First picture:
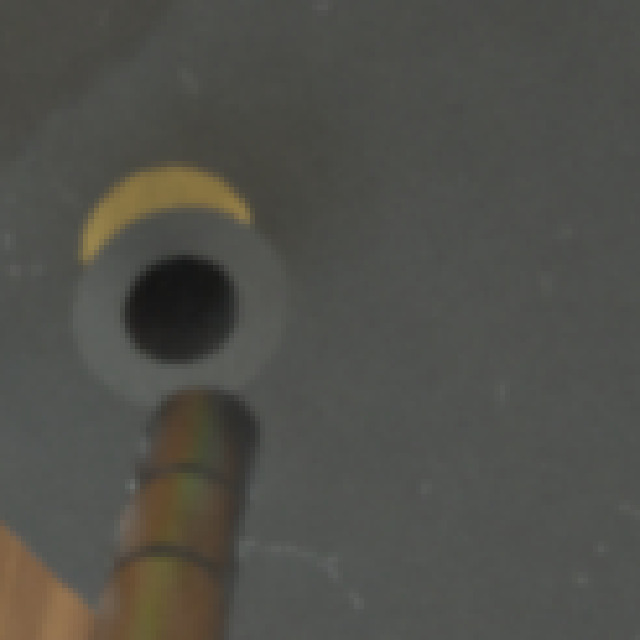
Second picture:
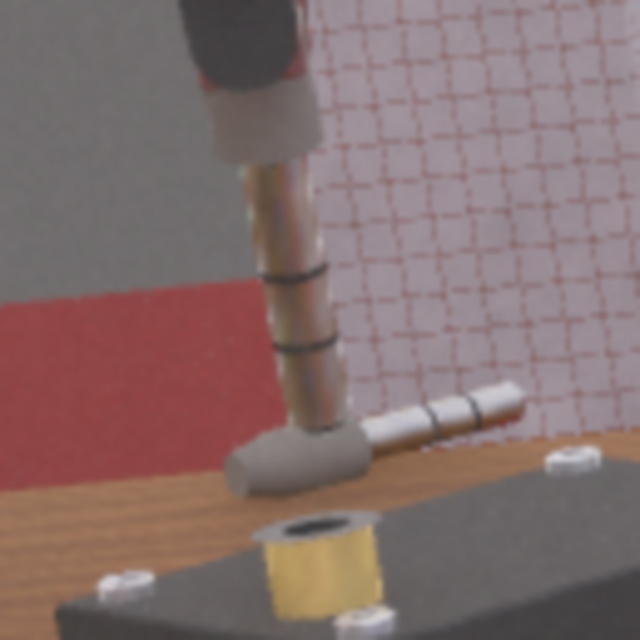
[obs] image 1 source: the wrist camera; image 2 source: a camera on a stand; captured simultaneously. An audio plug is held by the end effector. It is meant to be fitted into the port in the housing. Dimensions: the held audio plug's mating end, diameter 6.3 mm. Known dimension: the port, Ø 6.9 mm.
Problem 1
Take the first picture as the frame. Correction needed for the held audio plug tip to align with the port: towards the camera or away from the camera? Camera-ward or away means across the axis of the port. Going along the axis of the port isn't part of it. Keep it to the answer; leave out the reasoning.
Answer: Towards
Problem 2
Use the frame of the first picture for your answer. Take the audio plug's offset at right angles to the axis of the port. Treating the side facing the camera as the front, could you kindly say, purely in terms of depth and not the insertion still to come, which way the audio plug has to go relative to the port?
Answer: Toward the front
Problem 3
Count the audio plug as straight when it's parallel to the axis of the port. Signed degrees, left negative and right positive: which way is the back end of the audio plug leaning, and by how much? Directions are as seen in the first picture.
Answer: -13°
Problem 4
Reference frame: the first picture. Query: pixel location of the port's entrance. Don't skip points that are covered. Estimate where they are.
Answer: (181, 310)
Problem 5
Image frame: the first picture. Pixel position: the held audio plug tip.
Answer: (205, 429)
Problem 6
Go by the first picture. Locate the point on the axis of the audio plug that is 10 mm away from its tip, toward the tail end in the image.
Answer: (183, 527)
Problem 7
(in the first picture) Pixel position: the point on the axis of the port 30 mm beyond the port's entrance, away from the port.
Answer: (247, 599)
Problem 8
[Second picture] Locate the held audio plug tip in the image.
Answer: (322, 424)
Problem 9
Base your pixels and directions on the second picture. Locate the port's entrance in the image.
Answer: (316, 527)
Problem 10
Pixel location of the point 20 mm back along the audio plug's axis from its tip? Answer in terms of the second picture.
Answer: (287, 239)
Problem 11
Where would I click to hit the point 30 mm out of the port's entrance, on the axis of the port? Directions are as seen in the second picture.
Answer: (267, 232)
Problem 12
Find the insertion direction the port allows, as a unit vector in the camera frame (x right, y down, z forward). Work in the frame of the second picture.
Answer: [0.11, 0.97, 0.20]
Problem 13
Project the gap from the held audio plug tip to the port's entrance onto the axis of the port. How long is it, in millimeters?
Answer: 10.2 mm
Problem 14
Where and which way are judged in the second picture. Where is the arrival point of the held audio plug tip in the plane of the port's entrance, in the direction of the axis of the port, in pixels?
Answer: (338, 523)
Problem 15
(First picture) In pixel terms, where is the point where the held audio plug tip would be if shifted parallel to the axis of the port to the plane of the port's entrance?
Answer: (185, 344)
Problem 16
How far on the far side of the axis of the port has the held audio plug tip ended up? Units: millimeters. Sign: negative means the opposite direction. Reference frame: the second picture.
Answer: 0.0
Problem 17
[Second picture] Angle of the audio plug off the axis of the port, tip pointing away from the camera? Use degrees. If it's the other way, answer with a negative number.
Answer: 13
